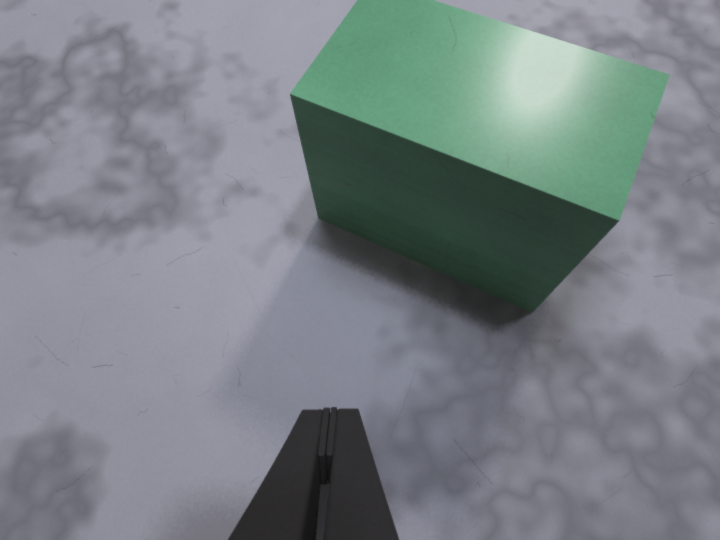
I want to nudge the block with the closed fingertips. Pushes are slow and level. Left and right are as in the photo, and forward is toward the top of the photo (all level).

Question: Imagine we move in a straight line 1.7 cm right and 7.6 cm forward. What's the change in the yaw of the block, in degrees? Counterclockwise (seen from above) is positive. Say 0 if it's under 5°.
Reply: -40

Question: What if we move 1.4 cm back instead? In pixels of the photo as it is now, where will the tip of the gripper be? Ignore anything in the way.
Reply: (329, 490)
